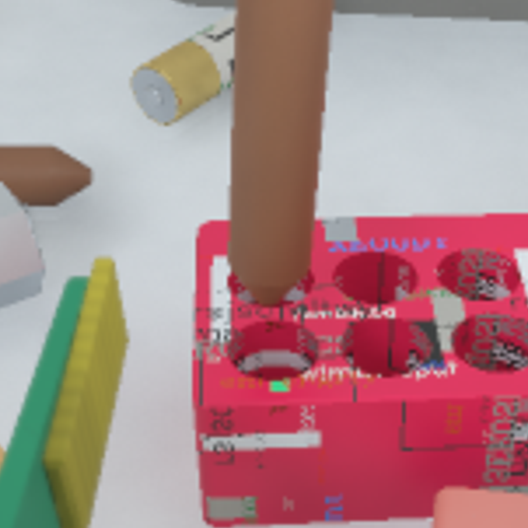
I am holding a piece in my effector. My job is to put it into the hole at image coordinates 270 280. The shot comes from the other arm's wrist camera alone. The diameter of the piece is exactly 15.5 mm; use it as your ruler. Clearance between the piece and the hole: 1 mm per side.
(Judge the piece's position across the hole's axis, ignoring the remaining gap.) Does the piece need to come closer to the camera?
No.

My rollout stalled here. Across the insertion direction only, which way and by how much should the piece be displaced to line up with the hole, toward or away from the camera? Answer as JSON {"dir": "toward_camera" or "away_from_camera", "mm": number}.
{"dir": "away_from_camera", "mm": 13.3}

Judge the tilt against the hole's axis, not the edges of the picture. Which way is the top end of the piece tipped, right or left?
It's tipped right.

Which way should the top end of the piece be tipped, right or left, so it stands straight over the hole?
It should be tipped left.
